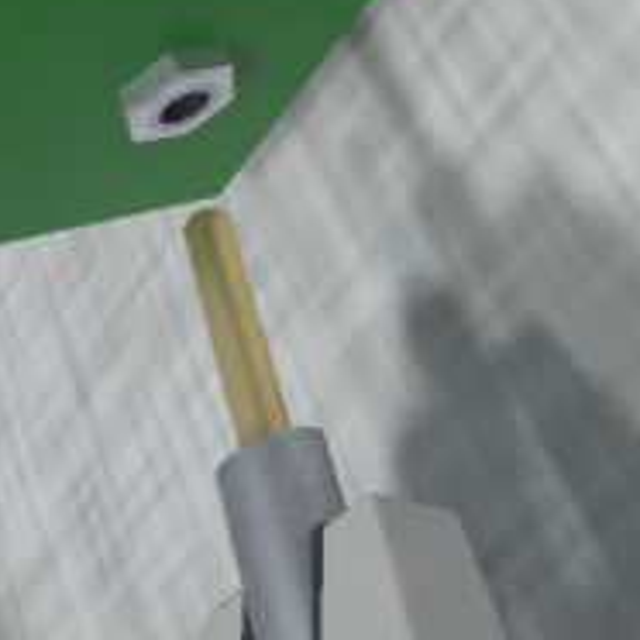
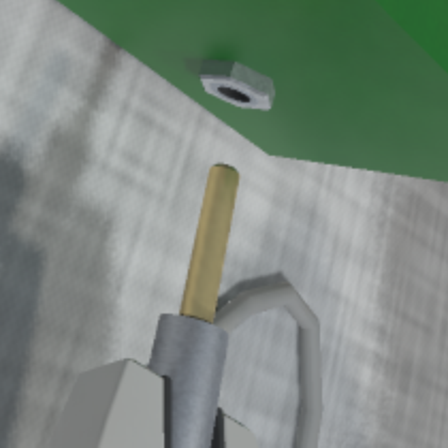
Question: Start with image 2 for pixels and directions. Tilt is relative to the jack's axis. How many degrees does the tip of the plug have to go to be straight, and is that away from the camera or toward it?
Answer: 6°, toward the camera
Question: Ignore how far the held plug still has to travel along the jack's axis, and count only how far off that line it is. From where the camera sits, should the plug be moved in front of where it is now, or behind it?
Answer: behind
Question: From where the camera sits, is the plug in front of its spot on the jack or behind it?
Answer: in front
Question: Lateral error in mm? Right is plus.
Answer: 1.8 mm
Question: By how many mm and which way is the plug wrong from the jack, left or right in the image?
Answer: 1.8 mm right
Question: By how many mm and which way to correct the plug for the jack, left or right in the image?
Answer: 1.8 mm left
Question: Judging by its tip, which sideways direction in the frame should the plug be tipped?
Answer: Right
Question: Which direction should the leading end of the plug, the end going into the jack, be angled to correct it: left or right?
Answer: right
